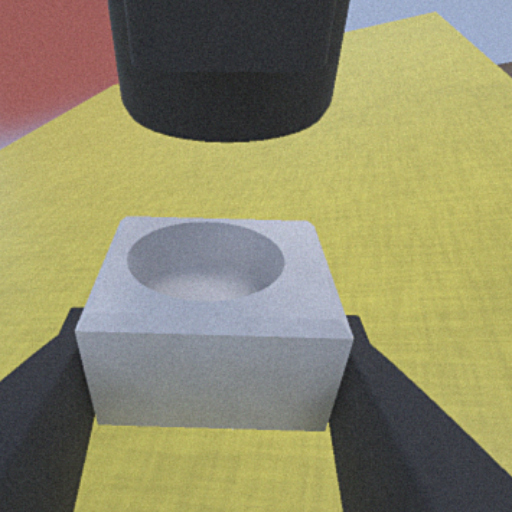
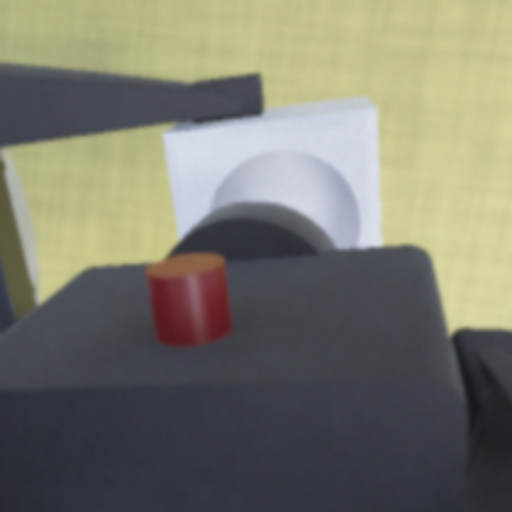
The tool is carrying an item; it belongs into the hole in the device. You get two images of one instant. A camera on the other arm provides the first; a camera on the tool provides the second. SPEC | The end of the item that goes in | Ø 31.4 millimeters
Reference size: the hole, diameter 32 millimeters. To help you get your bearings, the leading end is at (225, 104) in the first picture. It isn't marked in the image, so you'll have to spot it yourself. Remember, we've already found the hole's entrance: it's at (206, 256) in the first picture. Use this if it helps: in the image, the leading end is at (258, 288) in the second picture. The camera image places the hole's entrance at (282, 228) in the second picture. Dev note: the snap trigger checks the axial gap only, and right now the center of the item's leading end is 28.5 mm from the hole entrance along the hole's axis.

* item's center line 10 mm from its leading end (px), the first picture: (227, 23)
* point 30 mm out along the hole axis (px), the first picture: (207, 87)
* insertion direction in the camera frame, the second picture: [0.11, -0.43, 0.90]
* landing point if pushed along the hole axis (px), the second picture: (265, 244)
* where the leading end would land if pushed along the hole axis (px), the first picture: (220, 266)
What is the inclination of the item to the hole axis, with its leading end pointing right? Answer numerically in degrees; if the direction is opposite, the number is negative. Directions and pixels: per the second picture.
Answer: 6
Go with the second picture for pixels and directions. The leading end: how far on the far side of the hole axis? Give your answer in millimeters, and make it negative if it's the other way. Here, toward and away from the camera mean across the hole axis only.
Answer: 3.7
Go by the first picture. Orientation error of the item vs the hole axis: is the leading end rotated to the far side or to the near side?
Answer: far side
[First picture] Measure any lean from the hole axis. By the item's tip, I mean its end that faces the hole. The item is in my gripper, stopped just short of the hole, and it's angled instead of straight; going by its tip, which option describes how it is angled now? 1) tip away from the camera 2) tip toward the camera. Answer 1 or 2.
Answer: 1
